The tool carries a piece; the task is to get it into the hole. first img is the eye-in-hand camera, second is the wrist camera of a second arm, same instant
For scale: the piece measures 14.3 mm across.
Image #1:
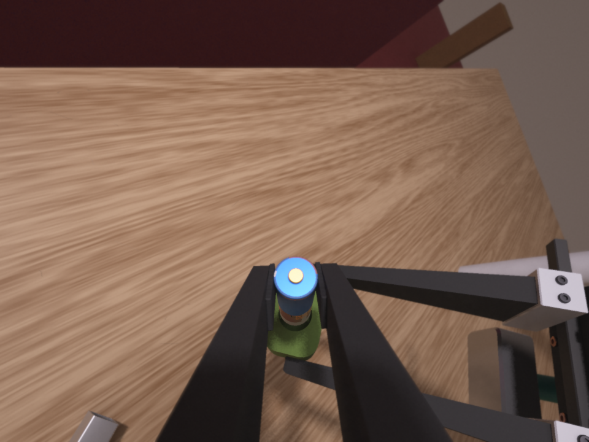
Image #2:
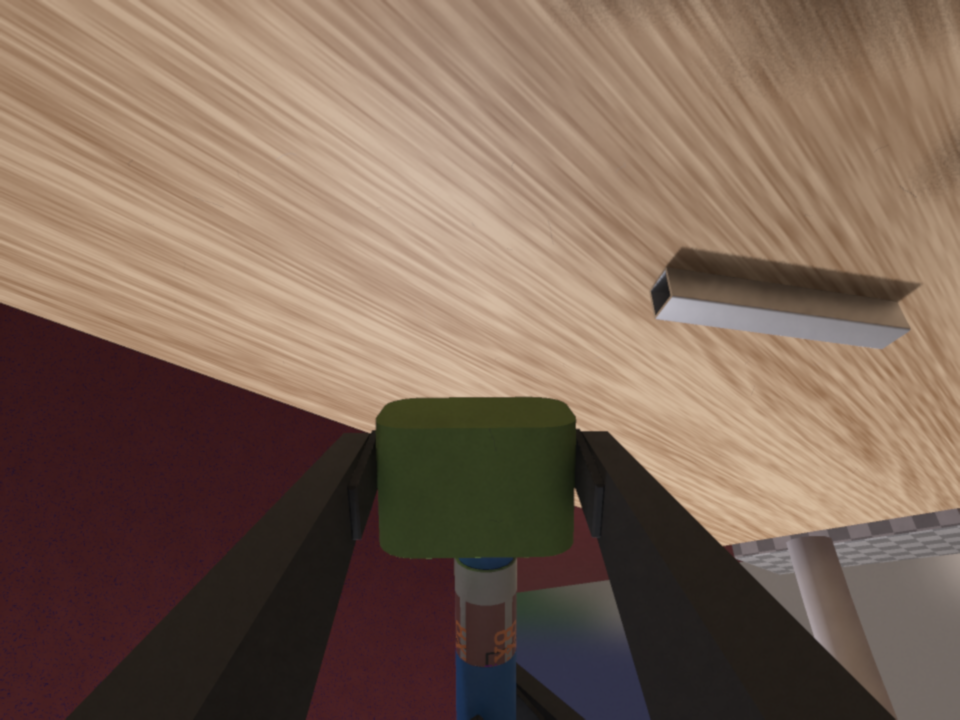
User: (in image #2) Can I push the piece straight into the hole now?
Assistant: Yes. It's lined up and straight, so slide it straight in.
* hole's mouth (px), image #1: (295, 313)
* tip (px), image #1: (295, 309)
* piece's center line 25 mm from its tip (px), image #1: (295, 296)
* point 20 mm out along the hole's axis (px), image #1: (295, 304)
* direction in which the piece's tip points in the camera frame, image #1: [0.00, 0.46, 0.89]
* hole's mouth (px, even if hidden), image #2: (488, 526)
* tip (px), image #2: (485, 553)
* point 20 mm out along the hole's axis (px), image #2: (488, 607)
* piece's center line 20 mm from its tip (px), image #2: (485, 633)
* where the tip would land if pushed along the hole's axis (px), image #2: (485, 525)
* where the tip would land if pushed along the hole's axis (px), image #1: (295, 312)

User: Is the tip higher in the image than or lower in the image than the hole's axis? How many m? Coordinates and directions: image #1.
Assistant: 0.001 m higher

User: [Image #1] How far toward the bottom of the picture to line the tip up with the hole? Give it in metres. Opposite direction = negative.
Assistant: +0.001
